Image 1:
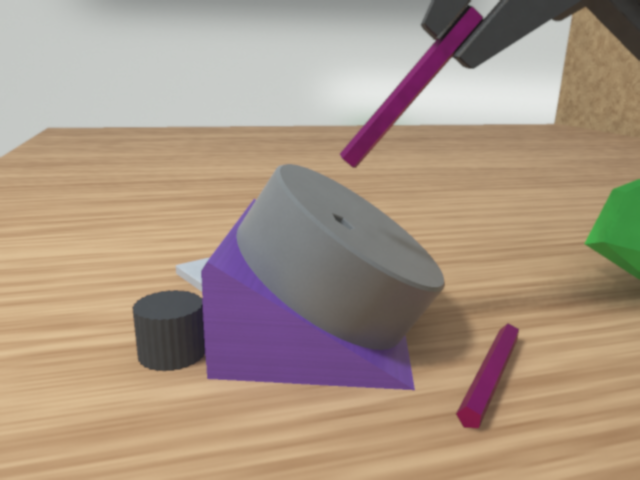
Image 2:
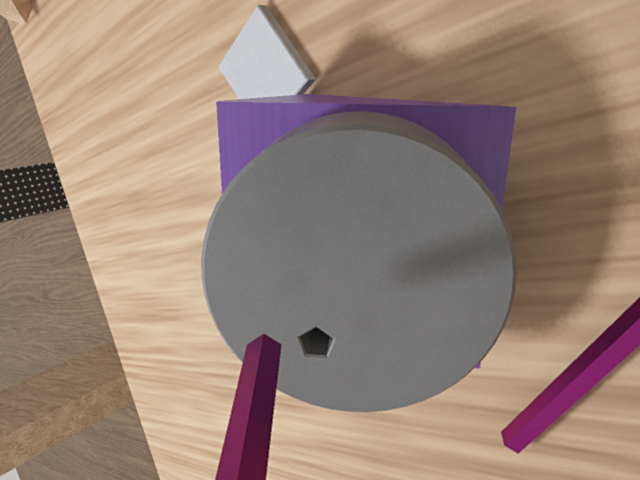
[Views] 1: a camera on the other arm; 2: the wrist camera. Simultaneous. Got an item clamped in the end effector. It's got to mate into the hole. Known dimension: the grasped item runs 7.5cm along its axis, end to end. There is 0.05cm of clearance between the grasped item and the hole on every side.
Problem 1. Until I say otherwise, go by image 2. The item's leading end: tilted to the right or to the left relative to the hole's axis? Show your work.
Leading end at [264, 349]
30 mm back along its center line: [250, 428]
If it were straight, that would be at [235, 426]
The difference has a component of 15.1 px to the right
At about 4.75 px/mm, that's 15.1 / 4.75 = 3.2 mm
Its tail end leans asin(3.2 / 30) = 6° that way, so its leading end points to the left
Answer: Left
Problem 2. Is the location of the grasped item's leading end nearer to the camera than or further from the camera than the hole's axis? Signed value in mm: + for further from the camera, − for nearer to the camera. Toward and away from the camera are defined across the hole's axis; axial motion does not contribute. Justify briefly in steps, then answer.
Image 2: leading end at [264, 349], hole at [316, 343]
Image 1: leading end at [347, 161], hole at [343, 221]
Let g be the gap along the axis, d the offset away from image 2's camera, and s the offset to the right in image 2
s ≈ -13.9 mm
In image 2 it looks 4.2 mm out along the axis: 0.53 g + 0.84 d + 0.07 s = 4.2
In image 1 it looks 21.5 mm out along the axis: 0.97 g - 0.25 d - 0.03 s = 21.5
Solving: g = 20.1 mm, d = -6.5 mm
Answer: -6.5
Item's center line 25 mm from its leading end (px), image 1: [387, 115]
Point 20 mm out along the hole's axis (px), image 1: [370, 182]
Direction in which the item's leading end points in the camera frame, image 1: [-0.64, 0.71, 0.29]
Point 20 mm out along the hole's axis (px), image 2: [308, 382]
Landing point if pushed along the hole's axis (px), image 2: [277, 313]
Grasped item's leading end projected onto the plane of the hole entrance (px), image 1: [321, 200]
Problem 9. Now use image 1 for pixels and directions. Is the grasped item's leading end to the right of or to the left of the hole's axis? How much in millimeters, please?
Left, 12.9 mm
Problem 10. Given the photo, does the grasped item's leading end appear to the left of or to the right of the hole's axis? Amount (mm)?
Left, 12.9 mm
